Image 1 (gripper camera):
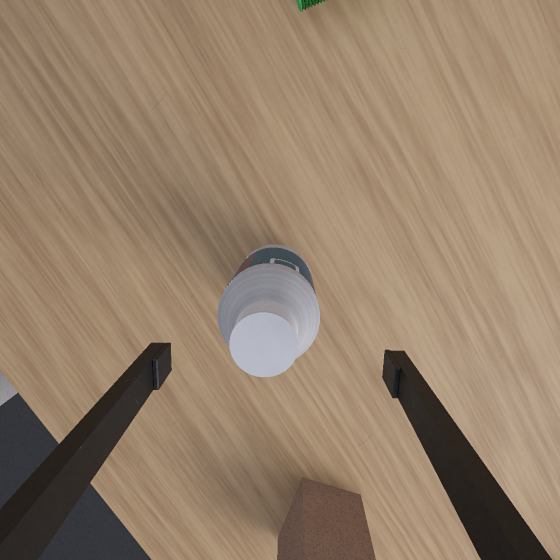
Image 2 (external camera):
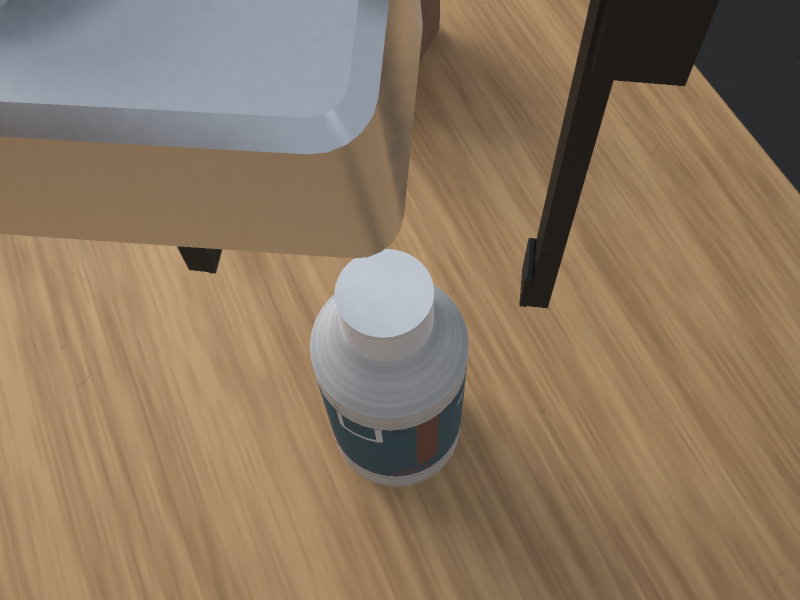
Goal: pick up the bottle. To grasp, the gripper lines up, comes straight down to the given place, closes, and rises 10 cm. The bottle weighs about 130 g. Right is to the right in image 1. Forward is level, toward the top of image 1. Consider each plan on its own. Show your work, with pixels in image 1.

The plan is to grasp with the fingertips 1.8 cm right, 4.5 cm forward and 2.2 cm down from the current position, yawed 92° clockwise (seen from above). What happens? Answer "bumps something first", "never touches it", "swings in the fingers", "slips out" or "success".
Open fingertips: (312, 335) and (328, 138)
Their height above the table: 9.3 cm
Way in: a finger hits the bottle at (299, 335).
Answer: bumps something first

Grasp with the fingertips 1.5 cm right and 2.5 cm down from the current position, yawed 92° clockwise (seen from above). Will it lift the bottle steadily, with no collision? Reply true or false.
Open fingertips: (304, 418) and (317, 245)
Their height above the table: 9.0 cm
Way in: clear.
The fingers overlap it by 0.5 cm from their tips.
They meet a corner or a slope.
That's too steep for friction to hold.
Answer: false

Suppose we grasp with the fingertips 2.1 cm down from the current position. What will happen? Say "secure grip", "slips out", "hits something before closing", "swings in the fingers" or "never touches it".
Open fingertips: (185, 337) and (372, 343)
Their height above the table: 9.4 cm
Way in: clear.
The fingers overlap it by 2.1 cm from their tips.
Width at the pads: 2.9 cm
Once gripped, the pads press on it about 20° from head-on.
Weight: about 130 g
Center of mass: (271, 300), 0.6 cm horizontally from the middle of where it's gripped
The pads can hold that.
Answer: secure grip

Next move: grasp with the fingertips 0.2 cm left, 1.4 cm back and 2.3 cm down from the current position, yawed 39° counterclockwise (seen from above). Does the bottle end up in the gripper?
Open fingertips: (204, 416) and (347, 313)
Their height above the table: 9.3 cm
Way in: clear.
The fingers overlap it by 2.2 cm from their tips.
They meet a corner or a slope.
That's too steep for friction to hold.
Answer: No

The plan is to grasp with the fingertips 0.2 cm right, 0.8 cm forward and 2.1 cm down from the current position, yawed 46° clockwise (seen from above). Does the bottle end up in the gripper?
Open fingertips: (216, 254) and (344, 388)
Their height above the table: 9.4 cm
Way in: clear.
The fingers overlap it by 2.1 cm from their tips.
Width at the pads: 2.8 cm
Once gripped, the pads press on it about 20° from head-on.
Weight: about 130 g
Center of mass: (271, 300), 0.6 cm horizontally from the middle of where it's gripped
The pads can hold that.
Answer: Yes.
